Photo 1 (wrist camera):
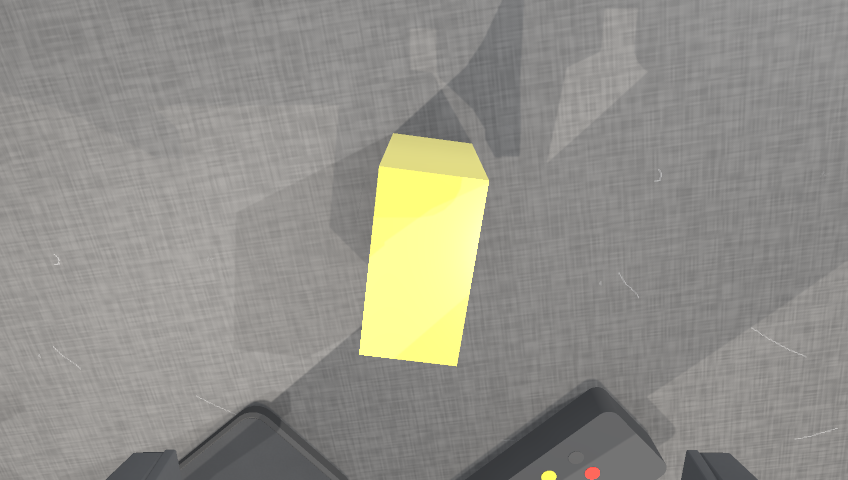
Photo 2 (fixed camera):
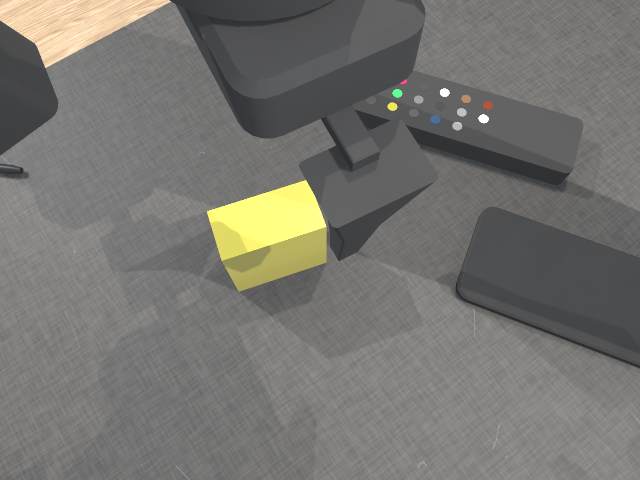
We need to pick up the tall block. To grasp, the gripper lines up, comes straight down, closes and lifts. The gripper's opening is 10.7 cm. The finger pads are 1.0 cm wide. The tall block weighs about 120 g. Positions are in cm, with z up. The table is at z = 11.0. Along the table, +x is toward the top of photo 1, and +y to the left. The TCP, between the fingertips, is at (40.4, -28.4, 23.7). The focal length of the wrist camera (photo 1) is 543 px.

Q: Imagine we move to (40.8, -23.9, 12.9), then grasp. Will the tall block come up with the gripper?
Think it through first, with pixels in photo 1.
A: Open fingertips: (180, 263) and (448, 262)
Their height above the table: 1.9 cm
Way in: a finger hits the tall block at (459, 329).
Answer: No

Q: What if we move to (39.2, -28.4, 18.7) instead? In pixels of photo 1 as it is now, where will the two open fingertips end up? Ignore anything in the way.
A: (256, 380) and (604, 379)
